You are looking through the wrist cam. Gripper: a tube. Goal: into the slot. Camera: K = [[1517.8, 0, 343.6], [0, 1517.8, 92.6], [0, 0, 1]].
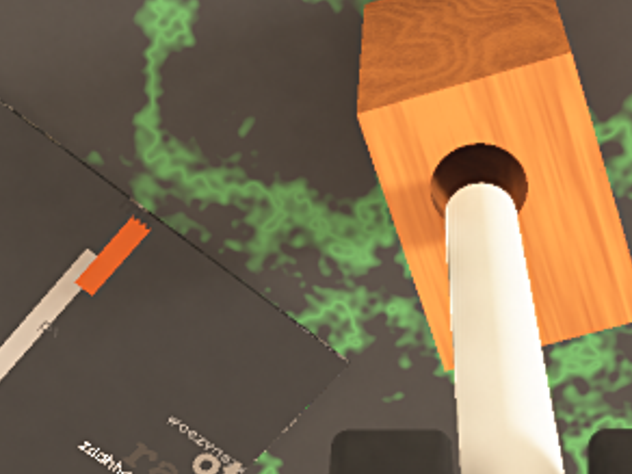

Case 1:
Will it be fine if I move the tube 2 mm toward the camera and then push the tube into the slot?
No. Swing the tube's tail end 3 deg away from the camera, pivoting on its tip. Then make that move, and push it straight in.
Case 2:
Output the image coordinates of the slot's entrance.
(478, 188)
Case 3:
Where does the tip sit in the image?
(480, 213)
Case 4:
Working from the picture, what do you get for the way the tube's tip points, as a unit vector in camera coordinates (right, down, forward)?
[0.04, -0.30, 0.95]
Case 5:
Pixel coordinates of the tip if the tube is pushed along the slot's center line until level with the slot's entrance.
(478, 202)
